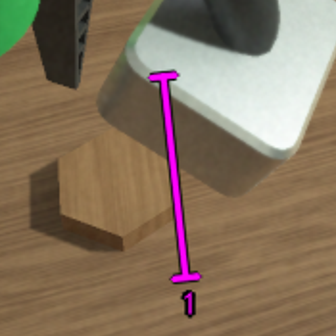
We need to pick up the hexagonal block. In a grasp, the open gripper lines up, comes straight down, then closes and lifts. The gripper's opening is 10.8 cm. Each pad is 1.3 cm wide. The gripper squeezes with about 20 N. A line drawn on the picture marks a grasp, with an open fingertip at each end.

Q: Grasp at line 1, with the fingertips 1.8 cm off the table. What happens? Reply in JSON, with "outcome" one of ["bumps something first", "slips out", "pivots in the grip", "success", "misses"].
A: {"outcome": "misses"}
